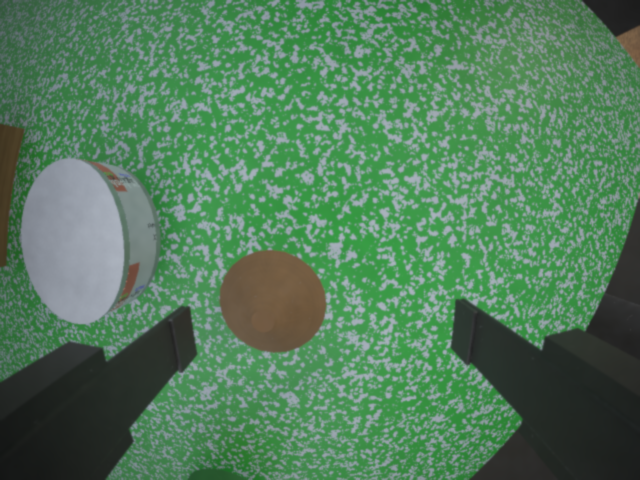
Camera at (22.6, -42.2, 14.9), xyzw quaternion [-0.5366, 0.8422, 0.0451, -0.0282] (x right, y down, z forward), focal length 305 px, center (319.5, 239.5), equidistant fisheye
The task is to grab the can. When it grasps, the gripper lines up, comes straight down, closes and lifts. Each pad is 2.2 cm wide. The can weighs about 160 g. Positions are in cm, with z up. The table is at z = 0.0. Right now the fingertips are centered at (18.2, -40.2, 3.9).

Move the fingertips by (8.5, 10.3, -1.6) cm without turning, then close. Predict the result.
It's held firmly, and lifts cleanly.

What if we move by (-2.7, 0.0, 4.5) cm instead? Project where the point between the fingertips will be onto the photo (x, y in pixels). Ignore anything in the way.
(363, 461)

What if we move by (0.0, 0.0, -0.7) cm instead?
(323, 326)

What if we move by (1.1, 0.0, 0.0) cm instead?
(310, 308)
